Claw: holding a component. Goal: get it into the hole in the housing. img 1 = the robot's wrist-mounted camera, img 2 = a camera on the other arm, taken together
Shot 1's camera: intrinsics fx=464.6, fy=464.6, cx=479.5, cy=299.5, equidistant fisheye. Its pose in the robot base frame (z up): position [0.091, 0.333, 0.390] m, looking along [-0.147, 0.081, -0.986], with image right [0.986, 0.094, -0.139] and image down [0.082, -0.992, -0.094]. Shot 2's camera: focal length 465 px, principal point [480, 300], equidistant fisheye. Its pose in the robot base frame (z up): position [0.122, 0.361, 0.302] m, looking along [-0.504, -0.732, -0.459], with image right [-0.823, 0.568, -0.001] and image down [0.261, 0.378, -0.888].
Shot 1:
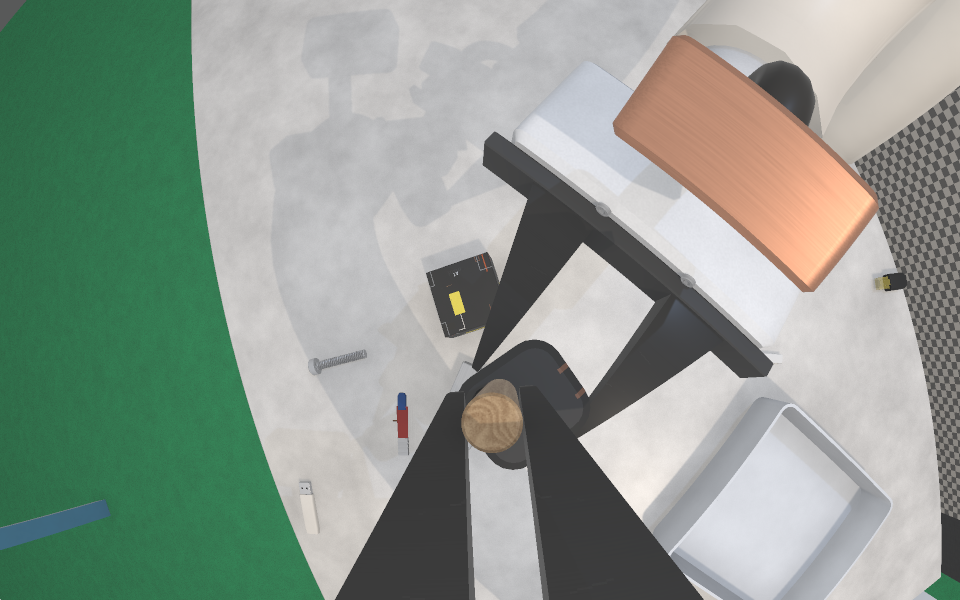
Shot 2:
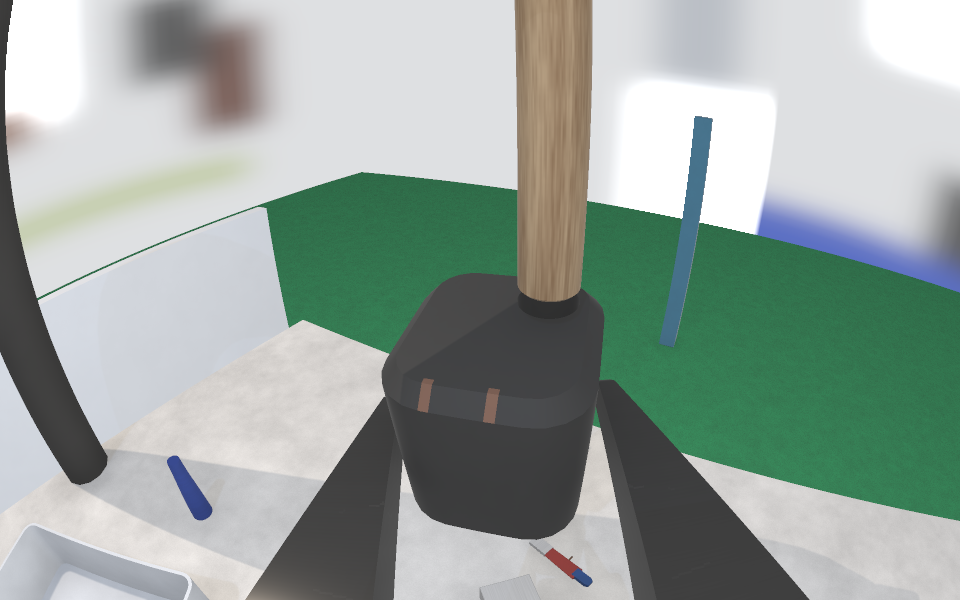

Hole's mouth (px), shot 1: [489, 403]
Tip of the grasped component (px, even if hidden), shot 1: [499, 395]
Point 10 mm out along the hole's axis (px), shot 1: [488, 407]
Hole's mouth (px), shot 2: [548, 300]
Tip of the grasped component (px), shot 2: [549, 287]
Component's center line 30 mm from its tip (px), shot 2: [554, 60]
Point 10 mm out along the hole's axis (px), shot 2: [549, 240]
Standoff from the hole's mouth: 4.6 mm
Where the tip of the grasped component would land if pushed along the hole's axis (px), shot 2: [548, 314]
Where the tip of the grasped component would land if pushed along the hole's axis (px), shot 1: [499, 394]
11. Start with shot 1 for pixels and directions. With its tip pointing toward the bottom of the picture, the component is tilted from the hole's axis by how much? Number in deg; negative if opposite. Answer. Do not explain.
0
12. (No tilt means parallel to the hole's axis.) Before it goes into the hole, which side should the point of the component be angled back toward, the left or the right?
It should be angled back toward the left.
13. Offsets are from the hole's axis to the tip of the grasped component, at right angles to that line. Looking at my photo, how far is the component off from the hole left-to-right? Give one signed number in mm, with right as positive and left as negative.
+2.6 mm
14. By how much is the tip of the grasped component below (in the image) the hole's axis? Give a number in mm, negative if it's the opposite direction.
-2.4
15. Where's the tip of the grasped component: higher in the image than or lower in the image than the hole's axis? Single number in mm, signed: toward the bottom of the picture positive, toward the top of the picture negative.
-2.4
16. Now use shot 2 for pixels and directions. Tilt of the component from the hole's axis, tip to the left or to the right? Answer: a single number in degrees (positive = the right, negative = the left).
-1
